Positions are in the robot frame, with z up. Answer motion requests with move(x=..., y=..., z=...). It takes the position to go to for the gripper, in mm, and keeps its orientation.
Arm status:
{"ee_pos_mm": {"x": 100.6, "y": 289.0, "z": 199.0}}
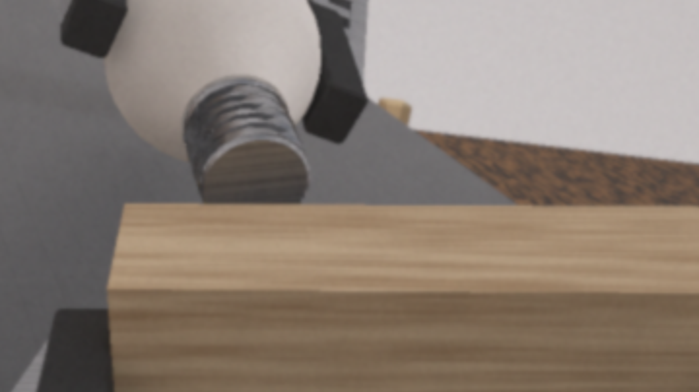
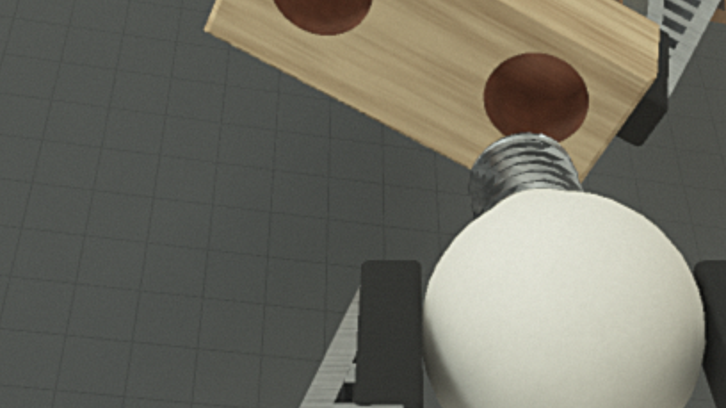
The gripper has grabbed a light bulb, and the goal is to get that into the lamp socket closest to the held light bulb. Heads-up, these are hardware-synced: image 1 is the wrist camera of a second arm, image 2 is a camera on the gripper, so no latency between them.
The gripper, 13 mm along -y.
move(x=100.6, y=276.0, z=199.0)
